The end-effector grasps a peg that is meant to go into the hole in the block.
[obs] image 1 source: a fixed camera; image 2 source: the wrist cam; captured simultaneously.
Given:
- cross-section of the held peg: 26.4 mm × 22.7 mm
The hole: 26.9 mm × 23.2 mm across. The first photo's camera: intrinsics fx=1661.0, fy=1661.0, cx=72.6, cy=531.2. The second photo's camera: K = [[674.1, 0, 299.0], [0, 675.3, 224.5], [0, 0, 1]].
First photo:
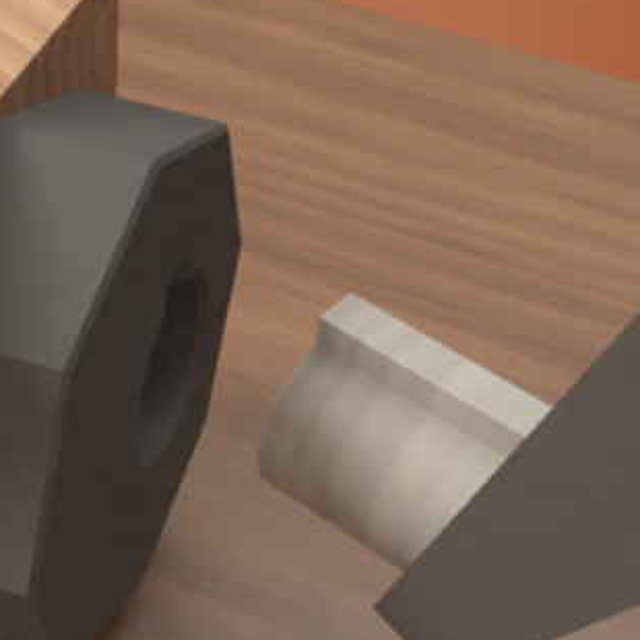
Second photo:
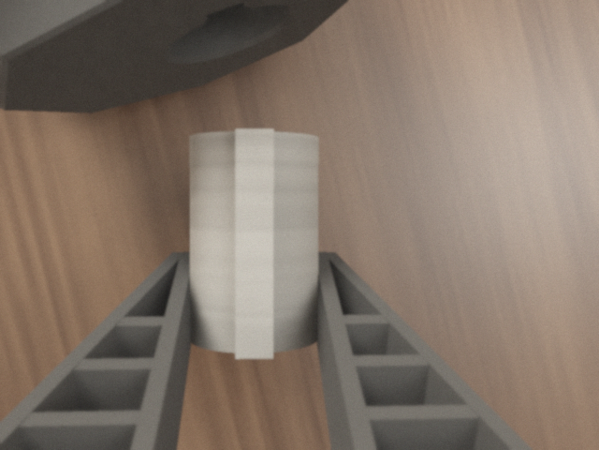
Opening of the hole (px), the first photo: [173, 370]
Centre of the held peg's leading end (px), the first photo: [317, 401]
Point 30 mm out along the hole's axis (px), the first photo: [406, 436]
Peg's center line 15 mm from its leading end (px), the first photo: [420, 464]
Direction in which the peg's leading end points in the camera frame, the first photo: [-0.73, -0.52, 0.44]
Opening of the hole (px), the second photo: [230, 36]
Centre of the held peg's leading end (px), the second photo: [254, 137]
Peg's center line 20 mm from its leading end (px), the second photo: [254, 250]
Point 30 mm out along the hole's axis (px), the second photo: [286, 192]
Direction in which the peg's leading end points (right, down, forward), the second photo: [0.00, -1.00, -0.04]
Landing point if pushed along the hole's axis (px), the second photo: [217, 34]
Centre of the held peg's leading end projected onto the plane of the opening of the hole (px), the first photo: [167, 359]
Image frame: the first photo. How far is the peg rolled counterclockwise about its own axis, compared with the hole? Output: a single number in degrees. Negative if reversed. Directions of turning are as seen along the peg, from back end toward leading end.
0
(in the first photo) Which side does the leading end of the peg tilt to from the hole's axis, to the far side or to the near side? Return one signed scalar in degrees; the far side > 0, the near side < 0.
13
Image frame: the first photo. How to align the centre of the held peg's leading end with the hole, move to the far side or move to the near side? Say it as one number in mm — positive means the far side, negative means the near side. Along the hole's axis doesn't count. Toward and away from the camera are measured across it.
4.1
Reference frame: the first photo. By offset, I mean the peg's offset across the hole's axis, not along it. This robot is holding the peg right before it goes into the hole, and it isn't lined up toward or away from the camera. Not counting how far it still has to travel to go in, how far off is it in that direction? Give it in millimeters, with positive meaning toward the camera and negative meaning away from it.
+4.1 mm
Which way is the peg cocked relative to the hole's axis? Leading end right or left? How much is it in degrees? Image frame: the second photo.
Right, 20°
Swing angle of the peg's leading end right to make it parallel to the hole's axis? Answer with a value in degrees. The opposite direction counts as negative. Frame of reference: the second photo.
-20
